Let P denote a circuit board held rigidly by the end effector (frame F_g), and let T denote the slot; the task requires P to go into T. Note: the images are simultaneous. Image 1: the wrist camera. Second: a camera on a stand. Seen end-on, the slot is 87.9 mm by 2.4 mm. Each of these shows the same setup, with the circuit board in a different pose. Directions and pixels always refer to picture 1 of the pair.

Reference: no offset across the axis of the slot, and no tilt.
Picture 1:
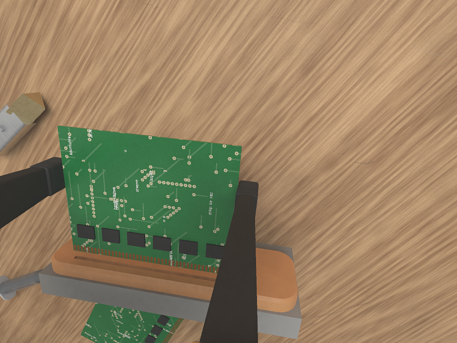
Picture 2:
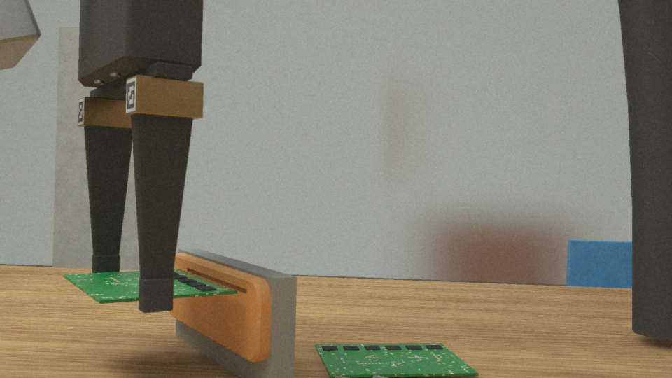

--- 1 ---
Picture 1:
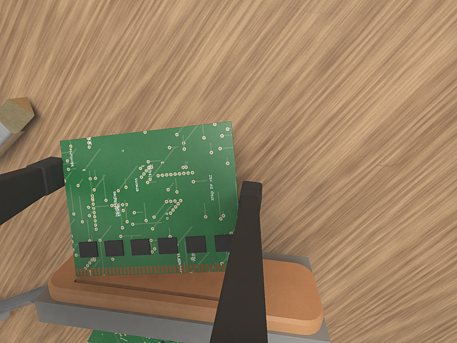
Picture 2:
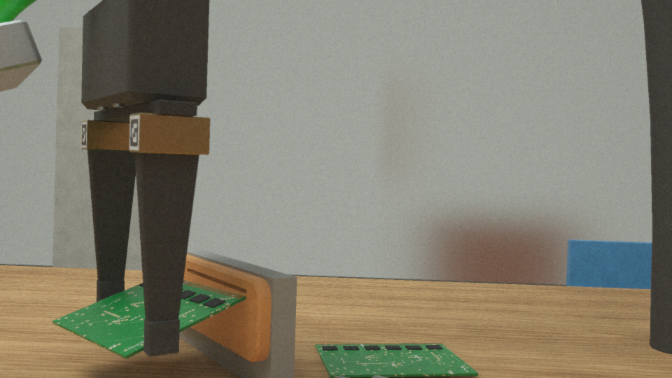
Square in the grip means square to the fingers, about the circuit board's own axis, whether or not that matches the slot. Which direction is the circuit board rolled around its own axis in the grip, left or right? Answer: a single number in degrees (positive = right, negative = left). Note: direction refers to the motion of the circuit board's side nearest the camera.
-2
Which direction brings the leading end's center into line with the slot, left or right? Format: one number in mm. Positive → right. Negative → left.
0.6
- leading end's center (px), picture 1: [157, 273]
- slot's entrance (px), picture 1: [158, 291]
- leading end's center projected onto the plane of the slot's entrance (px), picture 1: [157, 286]

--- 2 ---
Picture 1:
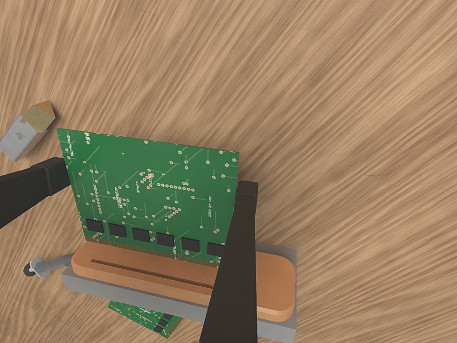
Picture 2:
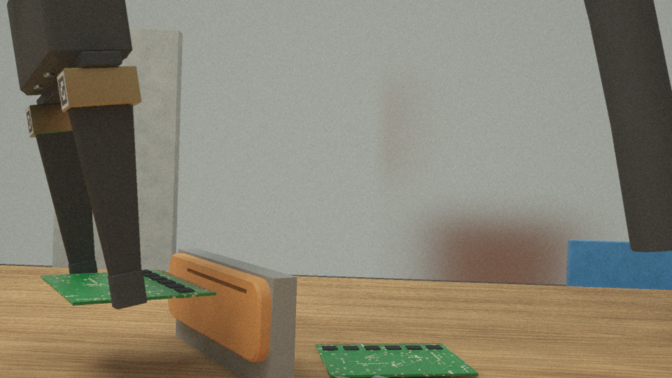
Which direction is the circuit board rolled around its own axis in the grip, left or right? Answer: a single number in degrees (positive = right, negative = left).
-4
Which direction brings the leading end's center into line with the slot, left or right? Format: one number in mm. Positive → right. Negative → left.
0.0
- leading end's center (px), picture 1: [155, 254]
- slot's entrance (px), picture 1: [157, 274]
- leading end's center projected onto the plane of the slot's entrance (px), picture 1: [157, 274]

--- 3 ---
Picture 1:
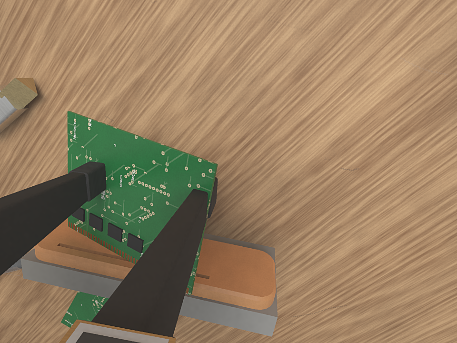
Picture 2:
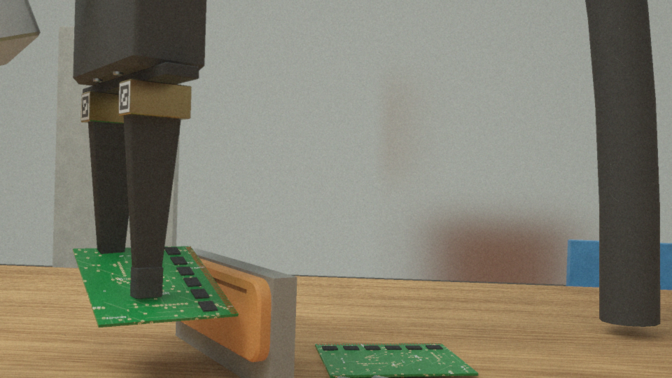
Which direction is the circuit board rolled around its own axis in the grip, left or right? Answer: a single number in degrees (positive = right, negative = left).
-18
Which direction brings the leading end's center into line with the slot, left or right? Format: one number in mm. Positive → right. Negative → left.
4.2
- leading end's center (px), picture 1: [124, 257]
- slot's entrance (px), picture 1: [132, 260]
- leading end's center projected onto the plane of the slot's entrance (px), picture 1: [124, 261]
